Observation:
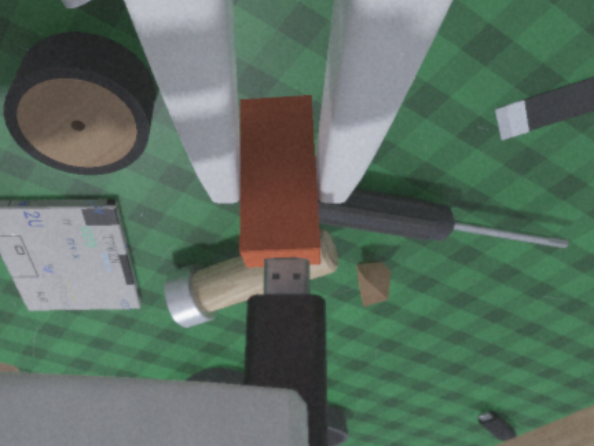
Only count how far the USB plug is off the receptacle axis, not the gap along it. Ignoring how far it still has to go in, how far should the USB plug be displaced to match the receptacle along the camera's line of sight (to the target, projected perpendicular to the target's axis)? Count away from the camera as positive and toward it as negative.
+37 mm
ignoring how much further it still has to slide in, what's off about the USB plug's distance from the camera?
it's too close
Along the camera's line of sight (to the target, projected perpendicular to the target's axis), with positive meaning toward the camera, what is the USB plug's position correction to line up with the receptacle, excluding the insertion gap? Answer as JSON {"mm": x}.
{"mm": -37}
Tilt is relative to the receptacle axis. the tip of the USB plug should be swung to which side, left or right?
left
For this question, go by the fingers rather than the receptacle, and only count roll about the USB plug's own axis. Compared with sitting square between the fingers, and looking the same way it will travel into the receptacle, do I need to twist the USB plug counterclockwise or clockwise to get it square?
counterclockwise
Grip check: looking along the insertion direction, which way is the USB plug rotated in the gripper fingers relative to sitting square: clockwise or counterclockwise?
Clockwise
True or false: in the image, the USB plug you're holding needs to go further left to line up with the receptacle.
True
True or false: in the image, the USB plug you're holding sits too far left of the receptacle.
False
